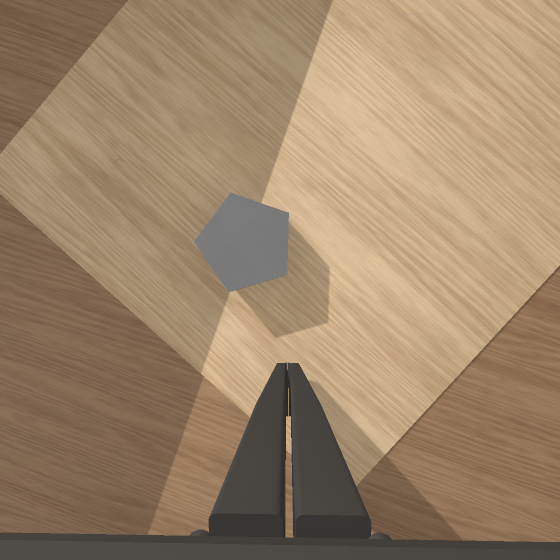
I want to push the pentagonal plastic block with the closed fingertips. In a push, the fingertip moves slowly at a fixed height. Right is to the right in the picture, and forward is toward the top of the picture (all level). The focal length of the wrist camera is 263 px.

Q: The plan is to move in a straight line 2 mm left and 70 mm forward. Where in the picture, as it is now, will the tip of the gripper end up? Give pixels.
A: (284, 257)

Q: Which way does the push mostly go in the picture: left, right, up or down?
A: up

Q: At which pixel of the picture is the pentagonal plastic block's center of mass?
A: (248, 245)

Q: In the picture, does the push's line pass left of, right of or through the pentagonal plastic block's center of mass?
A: Right of it

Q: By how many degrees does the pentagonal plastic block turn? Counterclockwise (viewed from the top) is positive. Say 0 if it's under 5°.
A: 27

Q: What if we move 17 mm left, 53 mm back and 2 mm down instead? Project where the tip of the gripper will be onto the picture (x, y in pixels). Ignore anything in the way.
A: (260, 461)

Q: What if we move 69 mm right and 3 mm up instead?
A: (408, 378)
